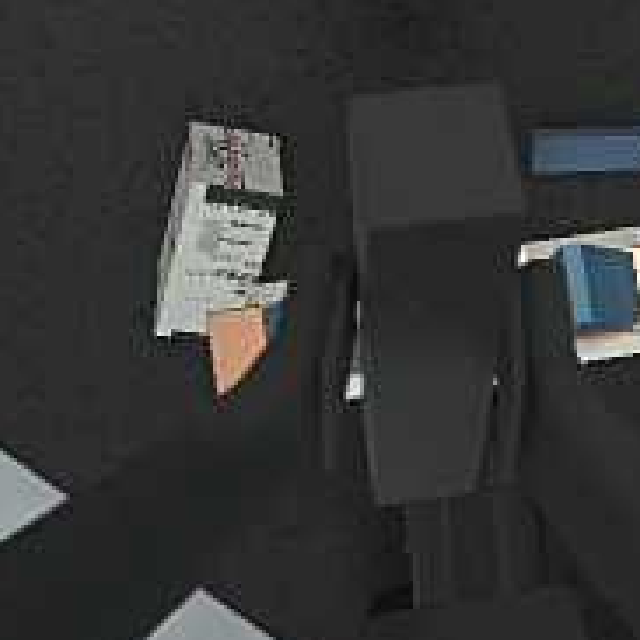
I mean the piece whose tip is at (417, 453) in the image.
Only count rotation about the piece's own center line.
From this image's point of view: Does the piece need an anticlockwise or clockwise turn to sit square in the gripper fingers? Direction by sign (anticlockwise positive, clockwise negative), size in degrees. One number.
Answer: -12
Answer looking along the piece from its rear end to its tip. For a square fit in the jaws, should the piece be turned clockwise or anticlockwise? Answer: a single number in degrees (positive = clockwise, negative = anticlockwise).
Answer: 12
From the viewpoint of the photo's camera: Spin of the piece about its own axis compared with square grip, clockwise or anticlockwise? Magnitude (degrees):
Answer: anticlockwise, 12°
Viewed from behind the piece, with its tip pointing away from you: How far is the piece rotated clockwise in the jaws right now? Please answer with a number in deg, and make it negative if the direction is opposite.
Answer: -12
